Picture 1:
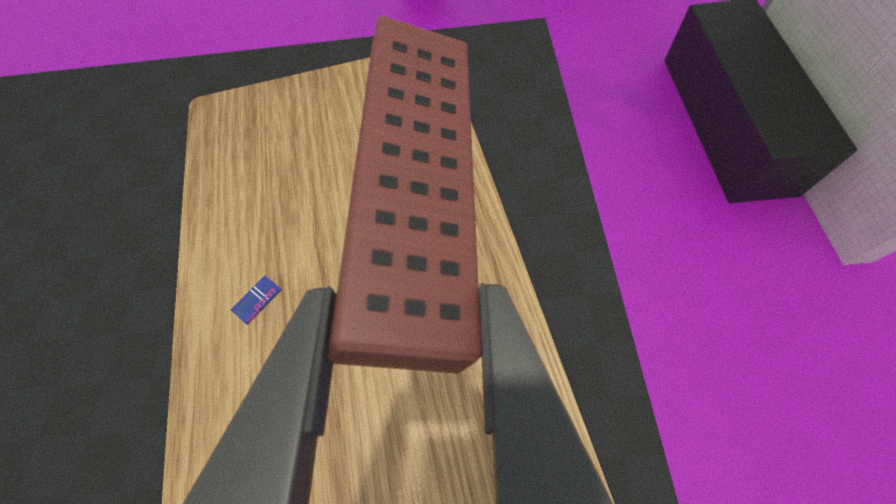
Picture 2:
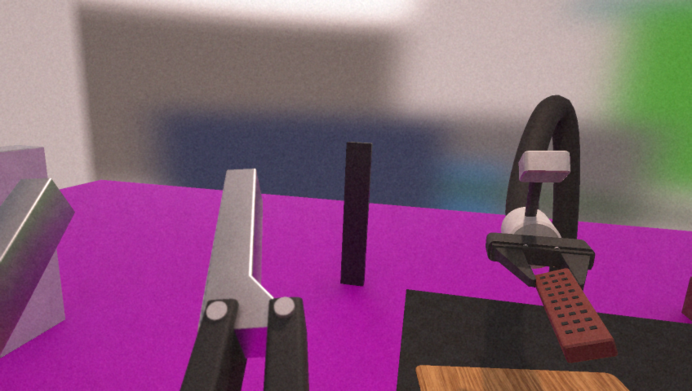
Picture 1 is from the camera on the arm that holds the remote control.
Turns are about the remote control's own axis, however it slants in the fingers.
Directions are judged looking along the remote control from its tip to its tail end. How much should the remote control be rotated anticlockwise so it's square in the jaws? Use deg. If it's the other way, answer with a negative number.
-21.3

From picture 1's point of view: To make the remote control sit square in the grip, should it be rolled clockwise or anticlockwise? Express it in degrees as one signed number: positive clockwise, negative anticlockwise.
-21.3
